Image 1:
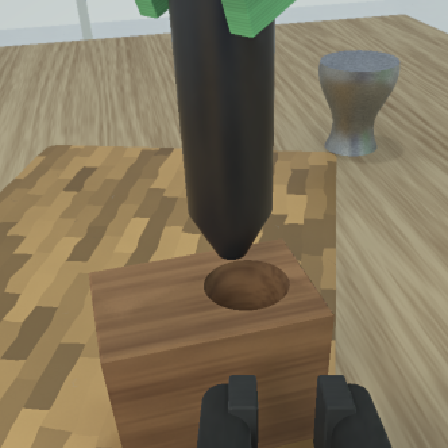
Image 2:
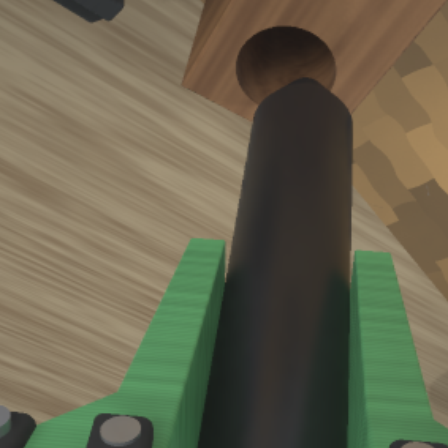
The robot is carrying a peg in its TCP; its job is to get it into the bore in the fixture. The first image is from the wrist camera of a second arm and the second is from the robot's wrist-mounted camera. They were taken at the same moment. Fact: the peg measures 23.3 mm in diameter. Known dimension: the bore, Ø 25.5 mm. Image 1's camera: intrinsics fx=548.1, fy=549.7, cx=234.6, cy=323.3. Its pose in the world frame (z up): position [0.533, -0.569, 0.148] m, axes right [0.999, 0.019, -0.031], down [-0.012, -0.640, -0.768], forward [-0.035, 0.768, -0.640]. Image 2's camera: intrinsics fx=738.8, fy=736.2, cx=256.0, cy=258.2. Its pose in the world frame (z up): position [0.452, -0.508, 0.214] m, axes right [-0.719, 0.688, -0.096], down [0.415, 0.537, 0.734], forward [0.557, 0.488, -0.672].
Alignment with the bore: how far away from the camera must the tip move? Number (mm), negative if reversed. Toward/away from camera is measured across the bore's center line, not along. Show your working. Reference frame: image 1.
Image 1: tip at (232, 251), bore at (246, 283)
Image 2: tip at (305, 93), bore at (285, 71)
Let g be the gap along the axis, d the offset away from image 1's camera, and s the offset to the right in image 1
s ≈ -4.0 mm
In image 1 it looks 9.5 mm out along the axis: 0.81 g + 0.58 d + 0.01 s = 9.5
In image 2 it looks 5.5 mm across the axis (right is positive): 0.77 d - 0.64 s = 5.5
Solving: g = 9.0 mm, d = 3.8 mm
Answer: -3.8
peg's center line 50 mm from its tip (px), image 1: (224, 68)
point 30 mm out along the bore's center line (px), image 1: (244, 190)
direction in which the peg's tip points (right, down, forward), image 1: [0.03, 0.77, 0.64]
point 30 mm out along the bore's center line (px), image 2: (276, 146)
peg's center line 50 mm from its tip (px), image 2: (292, 239)
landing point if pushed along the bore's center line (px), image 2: (307, 72)
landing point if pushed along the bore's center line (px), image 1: (233, 276)
